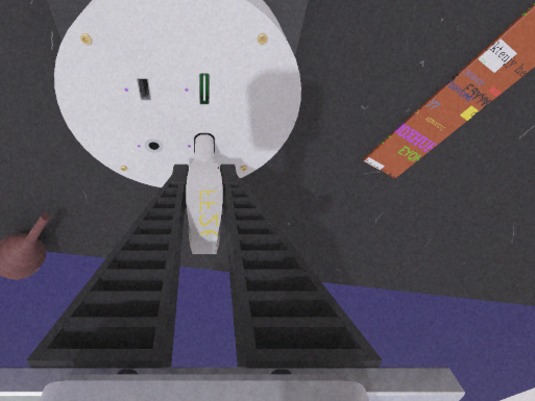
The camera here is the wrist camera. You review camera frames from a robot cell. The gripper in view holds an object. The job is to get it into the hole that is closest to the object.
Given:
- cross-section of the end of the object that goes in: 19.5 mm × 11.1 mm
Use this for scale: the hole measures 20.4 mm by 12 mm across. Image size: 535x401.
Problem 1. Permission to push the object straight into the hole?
Yes. It's lined up and straight, so slide it straight in.

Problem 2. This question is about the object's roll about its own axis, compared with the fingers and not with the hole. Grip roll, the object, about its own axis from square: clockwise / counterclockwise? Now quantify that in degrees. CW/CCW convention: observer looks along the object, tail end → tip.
0°

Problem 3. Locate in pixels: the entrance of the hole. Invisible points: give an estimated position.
(204, 145)

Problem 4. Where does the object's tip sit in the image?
(204, 146)

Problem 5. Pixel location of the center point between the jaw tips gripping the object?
(204, 176)

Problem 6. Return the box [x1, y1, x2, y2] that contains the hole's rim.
[194, 133, 214, 157]

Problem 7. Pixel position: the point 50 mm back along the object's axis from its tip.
(204, 212)

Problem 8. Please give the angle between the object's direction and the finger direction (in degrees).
16°

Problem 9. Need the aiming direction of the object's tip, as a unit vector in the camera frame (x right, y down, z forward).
[0.00, -0.72, 0.70]

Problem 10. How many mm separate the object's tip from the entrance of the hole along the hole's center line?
0.2 mm

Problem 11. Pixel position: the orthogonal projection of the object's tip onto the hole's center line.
(204, 146)

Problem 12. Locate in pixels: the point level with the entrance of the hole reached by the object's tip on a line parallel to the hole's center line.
(204, 145)

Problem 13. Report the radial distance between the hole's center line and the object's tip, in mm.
0.0 mm
